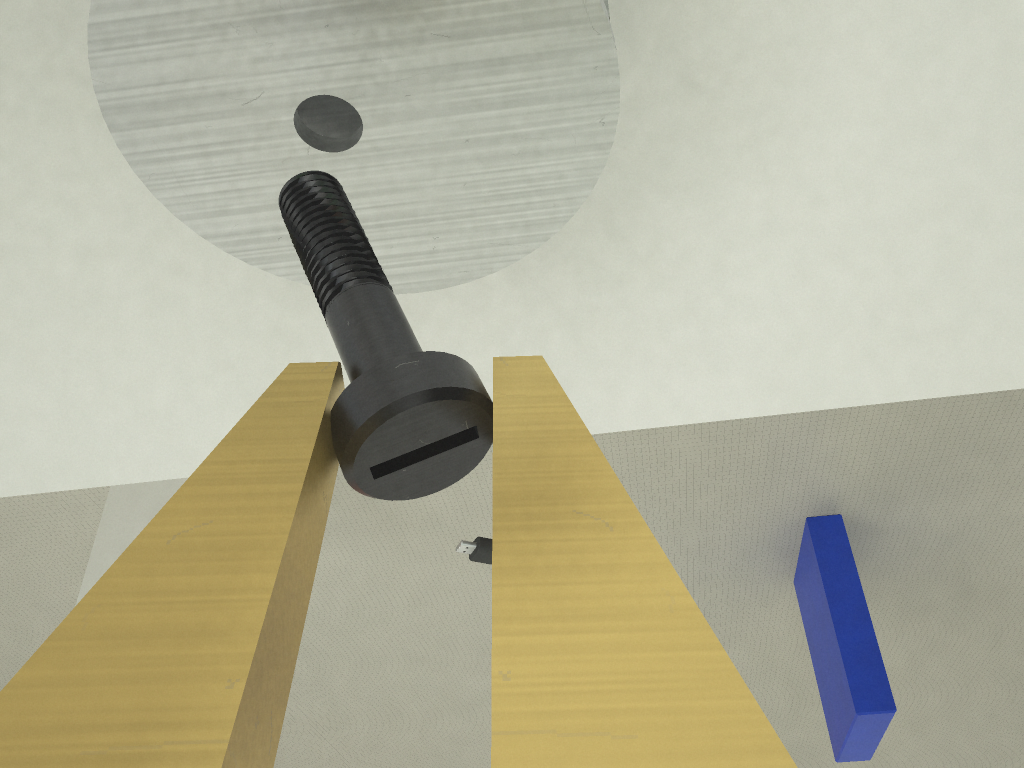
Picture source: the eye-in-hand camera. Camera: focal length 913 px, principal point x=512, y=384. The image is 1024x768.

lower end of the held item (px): x=310, y=197
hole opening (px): x=328, y=124
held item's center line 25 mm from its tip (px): x=350, y=285
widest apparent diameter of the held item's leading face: 65 px
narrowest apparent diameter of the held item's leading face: 53 px
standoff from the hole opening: 25.6 mm
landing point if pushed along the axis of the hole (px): x=325, y=111
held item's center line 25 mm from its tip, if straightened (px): x=292, y=299

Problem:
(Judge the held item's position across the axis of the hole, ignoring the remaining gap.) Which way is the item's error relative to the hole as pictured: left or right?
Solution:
Left

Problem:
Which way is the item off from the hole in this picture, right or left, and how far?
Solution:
Left, 1.0 mm

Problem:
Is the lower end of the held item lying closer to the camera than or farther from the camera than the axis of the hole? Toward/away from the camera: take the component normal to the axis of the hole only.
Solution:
closer

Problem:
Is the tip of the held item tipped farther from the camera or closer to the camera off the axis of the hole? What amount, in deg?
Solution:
9° farther

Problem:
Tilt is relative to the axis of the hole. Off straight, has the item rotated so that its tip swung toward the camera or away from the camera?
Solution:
Away from the camera

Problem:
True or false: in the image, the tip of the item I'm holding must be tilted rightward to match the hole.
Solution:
True

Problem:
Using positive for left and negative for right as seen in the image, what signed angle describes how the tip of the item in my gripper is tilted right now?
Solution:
20°
